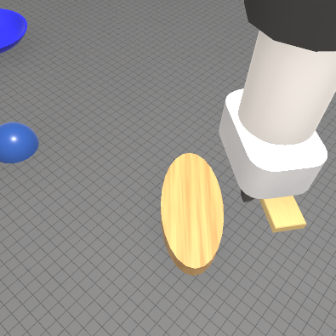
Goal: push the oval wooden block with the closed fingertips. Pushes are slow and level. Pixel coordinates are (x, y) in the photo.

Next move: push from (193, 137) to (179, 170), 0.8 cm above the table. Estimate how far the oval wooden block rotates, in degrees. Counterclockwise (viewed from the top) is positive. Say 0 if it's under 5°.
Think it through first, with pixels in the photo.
In the photo, it goes mostly down.
The center of mass is at (191, 208).
The push's line passes left of the center of mass.
Pushing down, left of the center of mass, turns it counterclockwise.
Answer: 8
